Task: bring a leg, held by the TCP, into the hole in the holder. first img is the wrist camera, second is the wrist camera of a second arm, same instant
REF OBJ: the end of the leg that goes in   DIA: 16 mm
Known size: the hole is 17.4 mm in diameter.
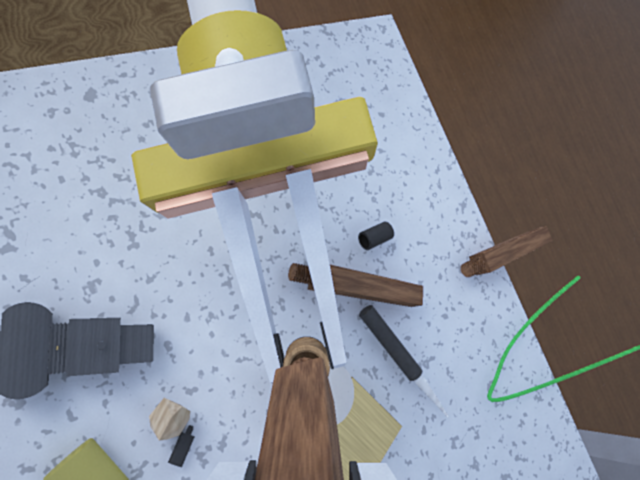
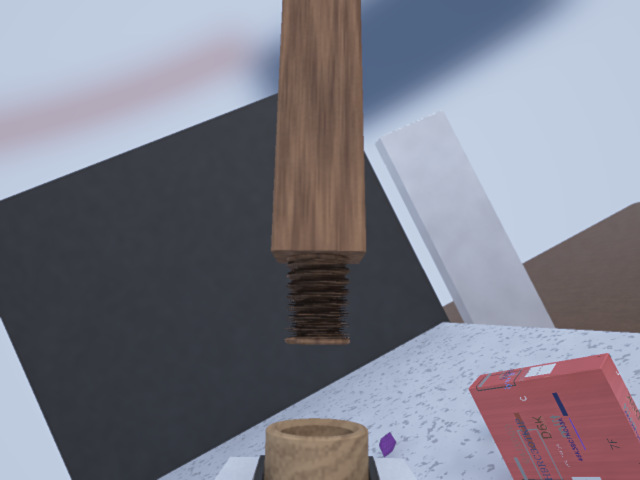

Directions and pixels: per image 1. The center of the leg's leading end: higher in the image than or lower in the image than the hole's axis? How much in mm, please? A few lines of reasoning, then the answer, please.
Tip at (304, 373), hole at (306, 369)
Gap along the axis ≈ 19.3 mm
Pushed straight in, it lands at (305, 363)
Its miss has a component of 5.9 px up in the image
Scale that way ≈ 1.96 px/mm
Offset = 5.9 / 1.96 = 3.0 mm
=> 3.0 mm higher
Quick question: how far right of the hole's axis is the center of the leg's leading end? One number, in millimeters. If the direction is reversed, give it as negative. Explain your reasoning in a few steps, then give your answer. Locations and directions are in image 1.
Tip at (304, 373), hole at (306, 369)
Gap along the axis ≈ 19.3 mm
Pushed straight in, it lands at (305, 363)
Its miss has a component of 1.3 px left
Scale that way ≈ 1.96 px/mm
Offset = 1.3 / 1.96 = 0.7 mm
=> -0.7
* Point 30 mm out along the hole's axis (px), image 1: (306, 387)
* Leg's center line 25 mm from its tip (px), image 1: (304, 390)
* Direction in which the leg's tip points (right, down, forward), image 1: [-0.03, 0.00, 1.00]
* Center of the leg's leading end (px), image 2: (317, 343)
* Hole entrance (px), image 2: (317, 427)
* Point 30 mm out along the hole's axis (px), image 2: (318, 298)
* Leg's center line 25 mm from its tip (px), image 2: (318, 239)
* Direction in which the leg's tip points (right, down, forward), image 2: [-0.01, 0.98, -0.19]
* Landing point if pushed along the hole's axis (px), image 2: (316, 430)
